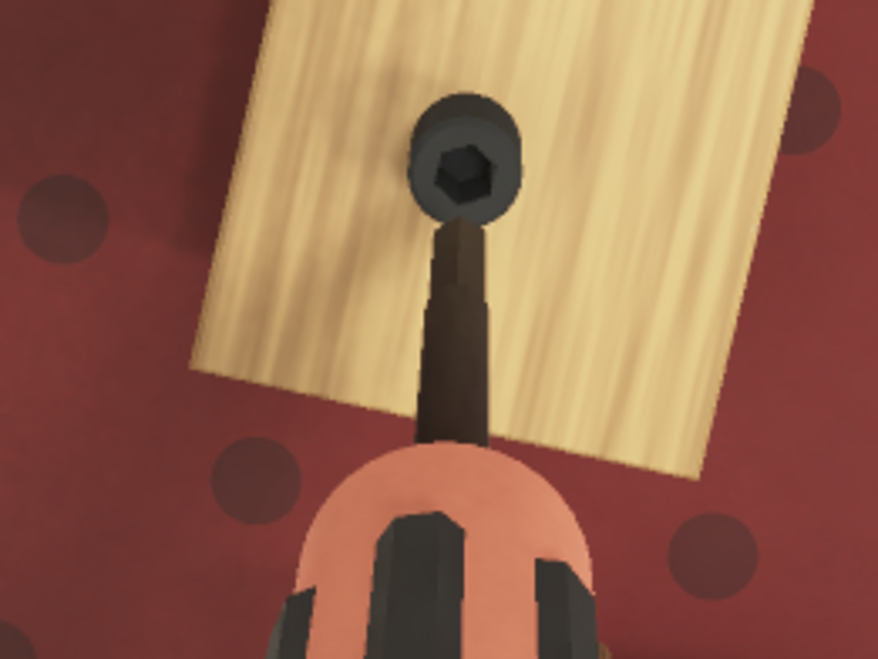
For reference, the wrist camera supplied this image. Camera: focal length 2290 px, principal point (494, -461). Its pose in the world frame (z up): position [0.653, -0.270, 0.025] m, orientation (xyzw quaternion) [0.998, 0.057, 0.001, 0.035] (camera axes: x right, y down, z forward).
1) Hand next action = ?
Turn the gripped driver 13° clockwise, as seen from its back end. Then slide it straight in.
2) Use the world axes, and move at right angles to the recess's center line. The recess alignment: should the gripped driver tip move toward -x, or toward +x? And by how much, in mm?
+x, 0.1 mm
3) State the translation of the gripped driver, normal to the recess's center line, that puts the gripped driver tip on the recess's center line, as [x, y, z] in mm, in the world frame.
[0.1, 0.1, 0.0]
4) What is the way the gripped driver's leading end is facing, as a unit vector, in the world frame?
[0.00, 0.00, -1.00]
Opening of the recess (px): (464, 175)
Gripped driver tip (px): (460, 244)
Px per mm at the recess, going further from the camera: 15.8
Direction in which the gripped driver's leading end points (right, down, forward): [0.00, -0.07, 1.00]
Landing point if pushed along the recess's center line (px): (462, 176)
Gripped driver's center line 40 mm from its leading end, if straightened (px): (443, 623)
